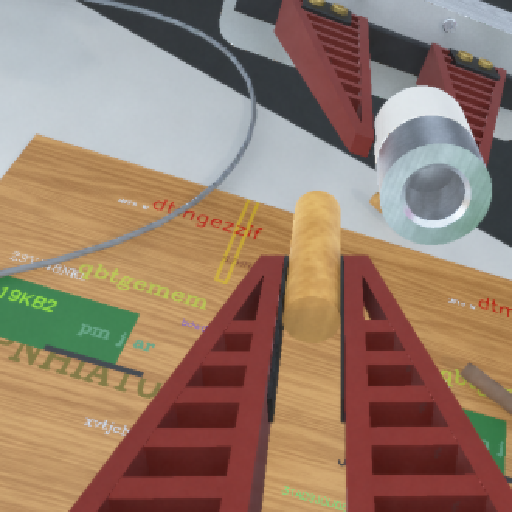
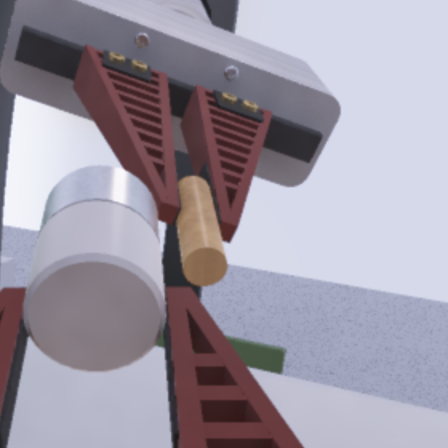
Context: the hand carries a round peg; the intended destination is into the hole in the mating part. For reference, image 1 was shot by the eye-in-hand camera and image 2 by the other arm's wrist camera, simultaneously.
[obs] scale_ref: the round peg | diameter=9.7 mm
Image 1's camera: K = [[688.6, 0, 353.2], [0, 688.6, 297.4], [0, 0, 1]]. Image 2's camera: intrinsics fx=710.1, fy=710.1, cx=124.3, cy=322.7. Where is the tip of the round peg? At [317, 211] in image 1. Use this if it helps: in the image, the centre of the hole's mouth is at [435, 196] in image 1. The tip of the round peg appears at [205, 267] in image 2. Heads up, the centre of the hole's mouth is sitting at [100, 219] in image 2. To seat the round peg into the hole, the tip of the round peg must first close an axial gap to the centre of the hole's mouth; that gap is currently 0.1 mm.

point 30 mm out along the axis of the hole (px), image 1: [455, 273]
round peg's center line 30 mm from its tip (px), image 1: [313, 290]
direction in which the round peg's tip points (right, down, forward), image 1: [-0.02, -0.57, 0.82]
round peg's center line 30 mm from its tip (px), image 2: [194, 208]
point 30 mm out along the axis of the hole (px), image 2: [104, 164]
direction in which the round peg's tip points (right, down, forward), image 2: [0.00, 0.56, -0.83]
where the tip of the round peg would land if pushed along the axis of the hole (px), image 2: [205, 267]
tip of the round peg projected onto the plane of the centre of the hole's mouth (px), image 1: [317, 211]
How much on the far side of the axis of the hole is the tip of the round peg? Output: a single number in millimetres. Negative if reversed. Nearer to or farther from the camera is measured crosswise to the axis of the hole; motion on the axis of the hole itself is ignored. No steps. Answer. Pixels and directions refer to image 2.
+13.4
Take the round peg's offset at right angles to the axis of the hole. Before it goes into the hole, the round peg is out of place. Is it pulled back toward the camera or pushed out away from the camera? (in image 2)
Pushed out
